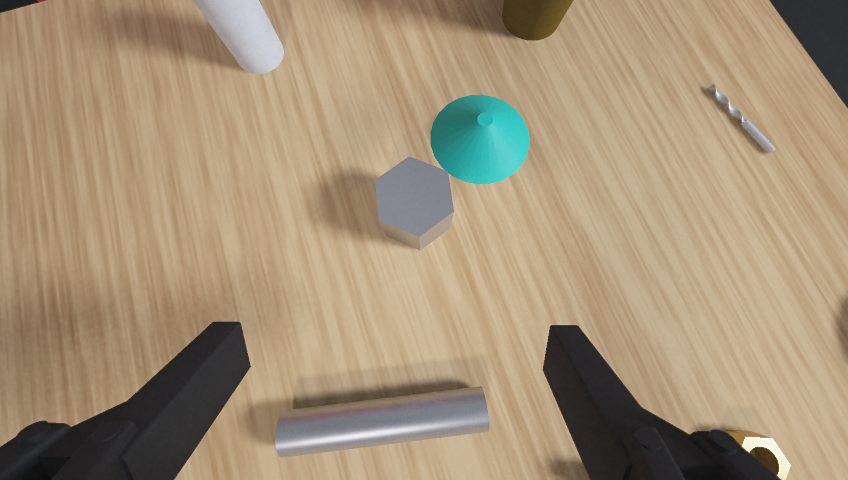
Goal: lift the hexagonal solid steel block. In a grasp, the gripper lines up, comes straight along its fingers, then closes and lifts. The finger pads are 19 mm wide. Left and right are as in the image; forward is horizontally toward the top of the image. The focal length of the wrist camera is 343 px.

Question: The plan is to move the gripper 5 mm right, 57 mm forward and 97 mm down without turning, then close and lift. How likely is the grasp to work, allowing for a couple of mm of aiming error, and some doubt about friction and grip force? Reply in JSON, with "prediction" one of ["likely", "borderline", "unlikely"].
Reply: {"prediction": "borderline"}
